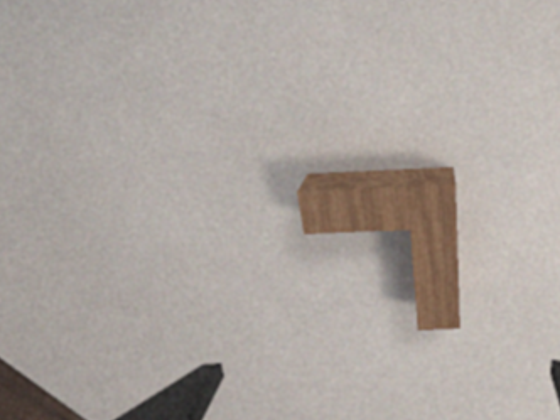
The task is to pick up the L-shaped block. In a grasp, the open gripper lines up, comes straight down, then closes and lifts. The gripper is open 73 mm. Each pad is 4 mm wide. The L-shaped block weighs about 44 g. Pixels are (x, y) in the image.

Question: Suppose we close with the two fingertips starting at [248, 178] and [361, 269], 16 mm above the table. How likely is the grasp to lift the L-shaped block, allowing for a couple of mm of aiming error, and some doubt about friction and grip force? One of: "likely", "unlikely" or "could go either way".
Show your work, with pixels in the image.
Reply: Way in: clear.
The fingers overlap it by 7 mm from their tips.
They meet a corner or a slope.
That's too steep for friction to hold.
Answer: unlikely
